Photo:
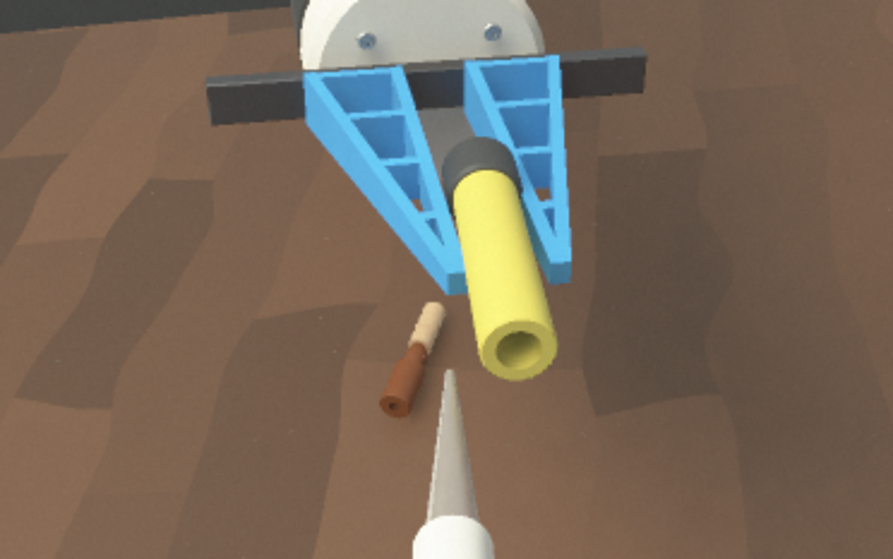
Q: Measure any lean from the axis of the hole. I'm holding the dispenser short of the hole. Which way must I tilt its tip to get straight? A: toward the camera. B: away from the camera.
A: A
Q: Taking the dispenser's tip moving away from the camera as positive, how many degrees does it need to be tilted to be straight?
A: -13.2°
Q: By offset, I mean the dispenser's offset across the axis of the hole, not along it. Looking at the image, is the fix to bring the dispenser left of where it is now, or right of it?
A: The fix is to bring it right.
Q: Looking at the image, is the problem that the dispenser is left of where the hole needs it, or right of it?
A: It's left of it.
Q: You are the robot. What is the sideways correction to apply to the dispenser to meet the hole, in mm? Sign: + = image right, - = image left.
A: +12.9 mm
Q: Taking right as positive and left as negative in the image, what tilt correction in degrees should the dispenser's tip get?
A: -2.3°
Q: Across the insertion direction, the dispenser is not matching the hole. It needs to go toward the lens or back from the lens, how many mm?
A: Toward the lens, 1.5 mm.
